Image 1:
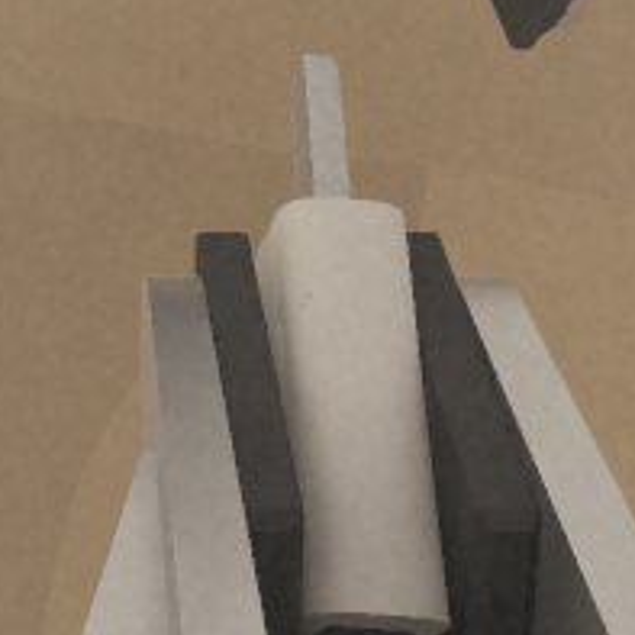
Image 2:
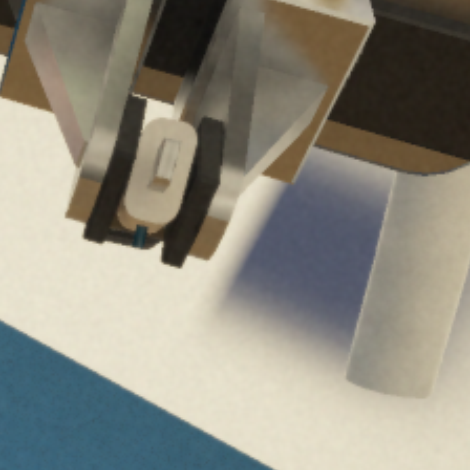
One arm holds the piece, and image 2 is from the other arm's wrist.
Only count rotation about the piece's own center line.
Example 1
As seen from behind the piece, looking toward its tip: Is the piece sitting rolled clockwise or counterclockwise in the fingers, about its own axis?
clockwise

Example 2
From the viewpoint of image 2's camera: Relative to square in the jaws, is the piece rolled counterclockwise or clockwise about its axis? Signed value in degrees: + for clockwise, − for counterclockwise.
-4

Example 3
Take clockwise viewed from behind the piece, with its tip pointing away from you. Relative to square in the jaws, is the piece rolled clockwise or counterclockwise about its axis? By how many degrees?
clockwise, 4 deg
